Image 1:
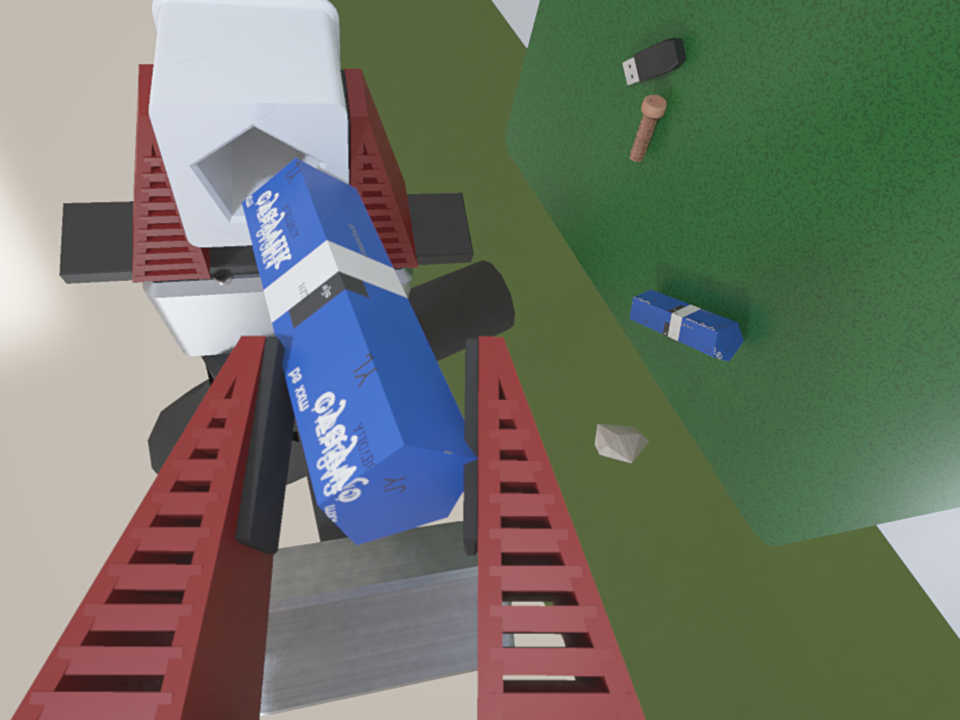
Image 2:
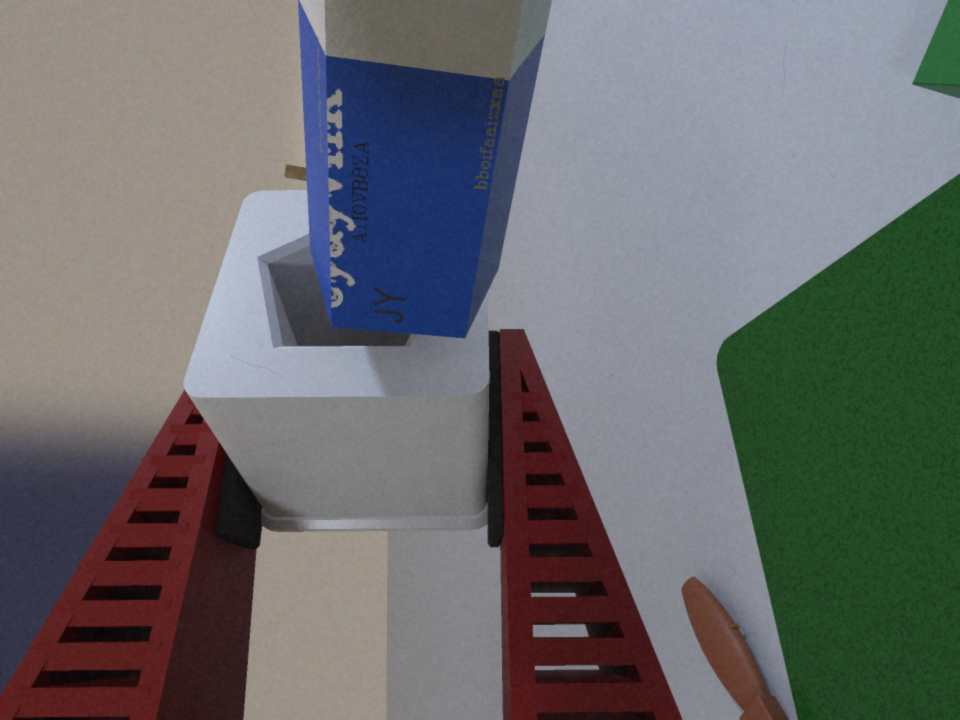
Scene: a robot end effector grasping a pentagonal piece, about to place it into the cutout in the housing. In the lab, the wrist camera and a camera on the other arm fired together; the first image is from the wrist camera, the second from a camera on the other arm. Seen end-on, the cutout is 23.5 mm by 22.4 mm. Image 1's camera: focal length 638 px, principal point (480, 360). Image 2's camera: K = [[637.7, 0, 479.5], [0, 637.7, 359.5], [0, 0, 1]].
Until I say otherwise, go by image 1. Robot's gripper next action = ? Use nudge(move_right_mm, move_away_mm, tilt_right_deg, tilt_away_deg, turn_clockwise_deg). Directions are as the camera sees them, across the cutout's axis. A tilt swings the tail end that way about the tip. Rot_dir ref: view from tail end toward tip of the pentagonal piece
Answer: nudge(-7.5, -3.8, -8, 10, 1)
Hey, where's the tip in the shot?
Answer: (302, 211)
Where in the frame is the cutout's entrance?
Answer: (262, 181)
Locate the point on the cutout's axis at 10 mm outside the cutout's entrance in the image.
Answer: (263, 216)
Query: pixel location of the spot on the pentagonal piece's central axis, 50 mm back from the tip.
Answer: (364, 384)
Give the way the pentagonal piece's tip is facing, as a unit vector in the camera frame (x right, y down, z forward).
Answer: [-0.37, -0.70, 0.62]
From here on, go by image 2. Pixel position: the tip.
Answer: (404, 278)
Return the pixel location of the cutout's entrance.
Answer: (352, 279)
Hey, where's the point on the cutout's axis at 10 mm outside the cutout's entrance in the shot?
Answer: (338, 218)
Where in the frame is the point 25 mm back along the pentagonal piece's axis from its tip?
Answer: (420, 57)
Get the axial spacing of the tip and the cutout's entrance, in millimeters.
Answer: 4.5 mm
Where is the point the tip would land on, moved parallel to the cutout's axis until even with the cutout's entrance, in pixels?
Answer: (407, 303)
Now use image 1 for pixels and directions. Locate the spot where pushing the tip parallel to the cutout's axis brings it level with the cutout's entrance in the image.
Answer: (301, 196)
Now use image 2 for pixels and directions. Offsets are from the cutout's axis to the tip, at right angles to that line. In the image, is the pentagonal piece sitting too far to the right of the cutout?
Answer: Yes
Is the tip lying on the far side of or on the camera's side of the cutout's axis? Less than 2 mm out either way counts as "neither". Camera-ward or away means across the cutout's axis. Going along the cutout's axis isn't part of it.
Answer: Camera's side
